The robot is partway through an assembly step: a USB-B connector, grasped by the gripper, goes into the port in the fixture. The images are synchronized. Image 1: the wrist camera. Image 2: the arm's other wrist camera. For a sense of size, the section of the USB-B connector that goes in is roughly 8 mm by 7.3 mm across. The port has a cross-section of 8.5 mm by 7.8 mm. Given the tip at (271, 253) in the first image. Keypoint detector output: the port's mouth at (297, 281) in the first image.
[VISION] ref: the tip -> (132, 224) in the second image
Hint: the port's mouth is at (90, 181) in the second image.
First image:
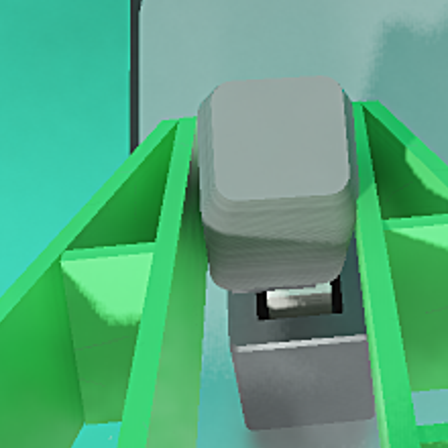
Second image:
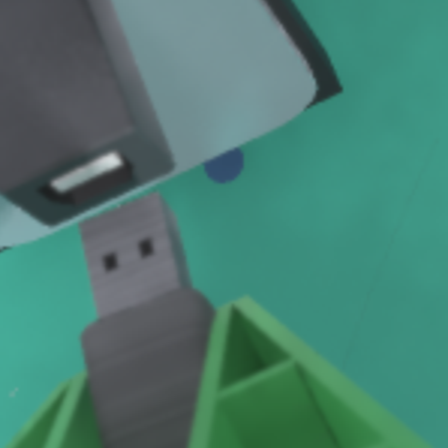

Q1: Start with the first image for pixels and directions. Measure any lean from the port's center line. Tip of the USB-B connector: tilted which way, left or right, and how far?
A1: 3° to the left
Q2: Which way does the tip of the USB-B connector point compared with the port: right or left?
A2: Left
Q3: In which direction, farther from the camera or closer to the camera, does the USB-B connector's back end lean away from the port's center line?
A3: Closer
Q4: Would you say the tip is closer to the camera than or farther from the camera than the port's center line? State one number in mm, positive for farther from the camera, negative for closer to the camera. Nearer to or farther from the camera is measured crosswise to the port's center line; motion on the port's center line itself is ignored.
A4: 0.5
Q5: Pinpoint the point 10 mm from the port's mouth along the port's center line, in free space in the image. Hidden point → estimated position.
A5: (292, 232)
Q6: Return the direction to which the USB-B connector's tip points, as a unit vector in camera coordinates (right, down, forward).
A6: [-0.08, 0.36, 0.93]
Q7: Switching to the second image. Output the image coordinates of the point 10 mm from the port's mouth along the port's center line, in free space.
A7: (126, 277)
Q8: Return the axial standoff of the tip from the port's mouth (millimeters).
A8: 5.5
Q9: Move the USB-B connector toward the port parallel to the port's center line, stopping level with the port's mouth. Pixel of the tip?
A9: (112, 172)
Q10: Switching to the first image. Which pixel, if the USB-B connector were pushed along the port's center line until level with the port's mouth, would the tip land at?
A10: (275, 279)
